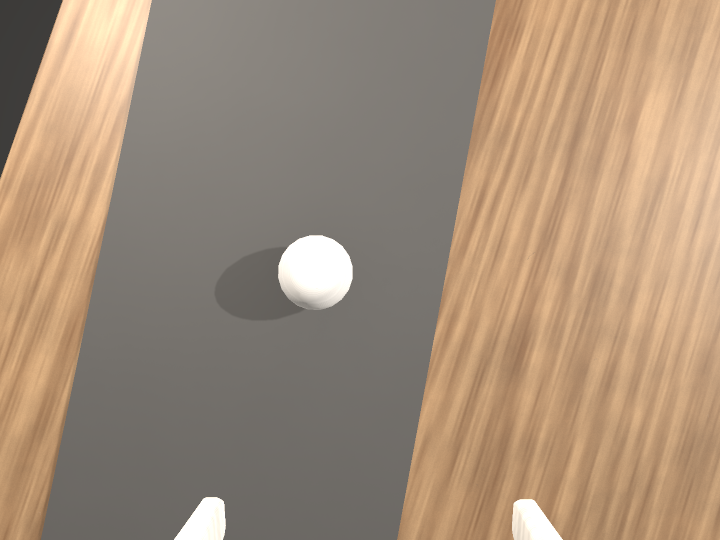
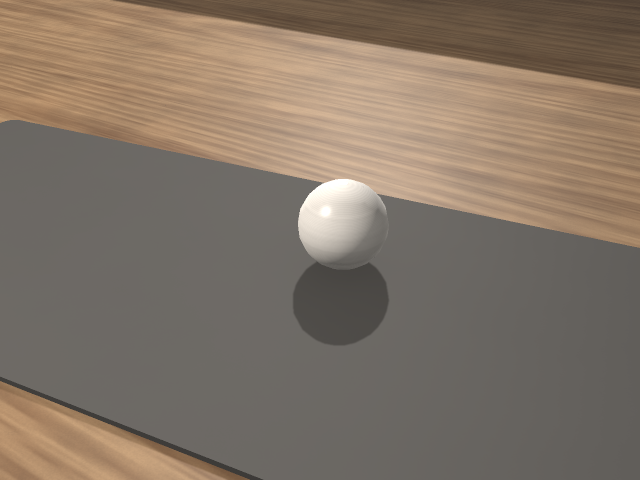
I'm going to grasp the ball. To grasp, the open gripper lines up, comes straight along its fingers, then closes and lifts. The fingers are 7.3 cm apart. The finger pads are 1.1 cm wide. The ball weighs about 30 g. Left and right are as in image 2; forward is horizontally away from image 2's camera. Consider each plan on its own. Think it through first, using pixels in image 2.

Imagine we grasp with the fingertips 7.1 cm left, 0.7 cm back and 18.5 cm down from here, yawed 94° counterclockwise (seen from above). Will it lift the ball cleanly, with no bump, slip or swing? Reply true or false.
Open fingertips: (279, 208) and (419, 220)
Their height above the table: 2.5 cm
Way in: clear.
The fingers overlap it by 1.9 cm from their tips.
Width at the pads: 4.3 cm
Once gripped, the pads press on it about 15° from head-on.
Weight: about 30 g
Center of mass: (343, 224)
The pads can hold that.
Answer: true

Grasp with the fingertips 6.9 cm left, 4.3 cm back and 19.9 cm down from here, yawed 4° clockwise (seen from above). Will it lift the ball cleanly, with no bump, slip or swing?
Open fingertips: (329, 317) and (376, 240)
Their height above the table: 1.1 cm
Way in: a finger hits the ball at (381, 201).
Answer: No.
